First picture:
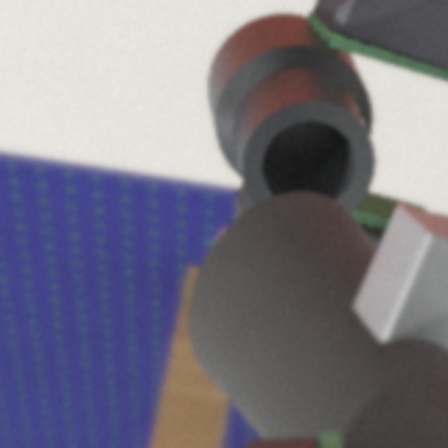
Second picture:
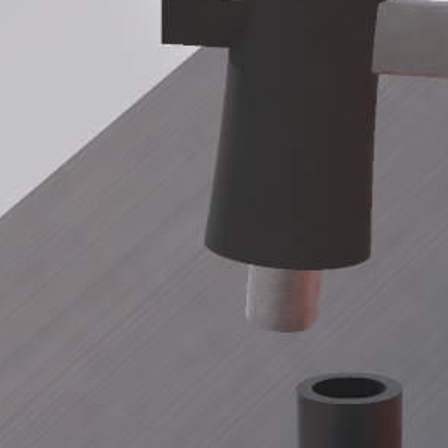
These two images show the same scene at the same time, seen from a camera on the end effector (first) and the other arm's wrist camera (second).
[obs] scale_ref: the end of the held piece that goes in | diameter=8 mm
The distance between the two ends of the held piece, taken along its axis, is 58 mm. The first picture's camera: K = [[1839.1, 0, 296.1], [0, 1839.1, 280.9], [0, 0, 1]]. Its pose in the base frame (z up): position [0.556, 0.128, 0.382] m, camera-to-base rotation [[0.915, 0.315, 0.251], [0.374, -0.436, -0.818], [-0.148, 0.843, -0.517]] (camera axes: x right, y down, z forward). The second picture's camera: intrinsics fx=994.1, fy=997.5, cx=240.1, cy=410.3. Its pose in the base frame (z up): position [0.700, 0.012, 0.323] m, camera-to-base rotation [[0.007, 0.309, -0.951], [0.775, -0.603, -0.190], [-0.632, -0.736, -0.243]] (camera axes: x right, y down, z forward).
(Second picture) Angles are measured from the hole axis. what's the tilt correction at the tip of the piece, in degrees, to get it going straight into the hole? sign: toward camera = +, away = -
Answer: +9°

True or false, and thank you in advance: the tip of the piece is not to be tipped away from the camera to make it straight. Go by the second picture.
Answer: True

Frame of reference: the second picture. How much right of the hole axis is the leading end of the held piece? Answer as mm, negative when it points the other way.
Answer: -7

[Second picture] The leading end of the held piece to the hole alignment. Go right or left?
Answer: right

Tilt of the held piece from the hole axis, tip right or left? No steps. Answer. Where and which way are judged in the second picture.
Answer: left

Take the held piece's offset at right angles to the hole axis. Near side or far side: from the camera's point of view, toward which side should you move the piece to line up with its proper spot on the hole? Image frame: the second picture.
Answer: Near side

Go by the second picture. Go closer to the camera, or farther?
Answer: Closer.

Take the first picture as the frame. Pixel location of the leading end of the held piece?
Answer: (251, 259)

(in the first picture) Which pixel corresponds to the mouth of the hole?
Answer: (309, 165)

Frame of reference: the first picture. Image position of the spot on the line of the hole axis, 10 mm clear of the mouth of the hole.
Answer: (323, 208)

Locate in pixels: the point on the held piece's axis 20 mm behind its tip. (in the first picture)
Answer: (325, 355)

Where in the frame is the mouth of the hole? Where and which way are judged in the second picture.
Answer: (349, 387)

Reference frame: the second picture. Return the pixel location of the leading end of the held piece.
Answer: (281, 319)

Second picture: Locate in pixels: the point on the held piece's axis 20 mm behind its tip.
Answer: (297, 137)

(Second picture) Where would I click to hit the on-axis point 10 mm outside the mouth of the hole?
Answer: (348, 298)

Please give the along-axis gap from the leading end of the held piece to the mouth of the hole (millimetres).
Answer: 7

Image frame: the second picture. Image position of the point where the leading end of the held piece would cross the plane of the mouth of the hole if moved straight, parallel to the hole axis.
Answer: (282, 381)

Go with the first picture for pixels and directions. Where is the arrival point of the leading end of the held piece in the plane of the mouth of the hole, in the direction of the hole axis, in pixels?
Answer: (244, 225)
